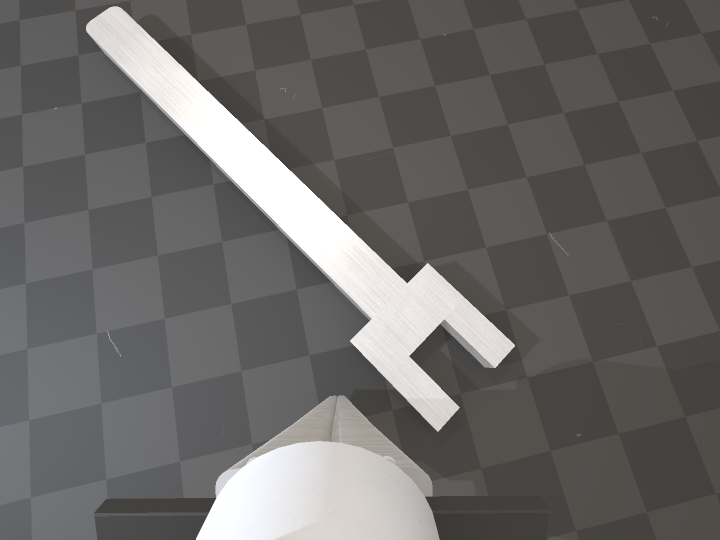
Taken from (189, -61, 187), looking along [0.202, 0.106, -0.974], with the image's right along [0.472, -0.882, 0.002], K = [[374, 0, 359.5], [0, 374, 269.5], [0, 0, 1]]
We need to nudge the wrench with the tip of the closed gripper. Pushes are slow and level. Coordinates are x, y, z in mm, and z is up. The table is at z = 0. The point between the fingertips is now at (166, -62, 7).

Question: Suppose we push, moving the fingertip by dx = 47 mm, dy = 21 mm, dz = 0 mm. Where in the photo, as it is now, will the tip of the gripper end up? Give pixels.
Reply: (345, 292)

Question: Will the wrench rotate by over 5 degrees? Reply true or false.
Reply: false

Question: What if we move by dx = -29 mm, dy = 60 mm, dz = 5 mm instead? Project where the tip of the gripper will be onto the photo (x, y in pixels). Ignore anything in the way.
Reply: (187, 399)
